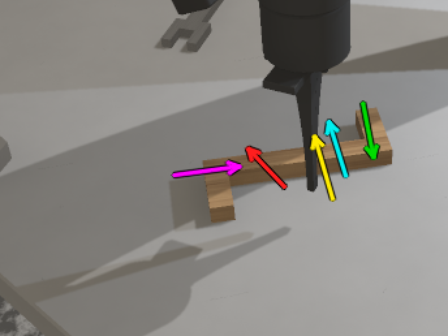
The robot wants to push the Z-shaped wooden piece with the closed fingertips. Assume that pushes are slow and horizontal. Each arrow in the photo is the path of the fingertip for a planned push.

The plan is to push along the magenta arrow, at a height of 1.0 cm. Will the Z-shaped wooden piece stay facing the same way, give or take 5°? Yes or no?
Yes
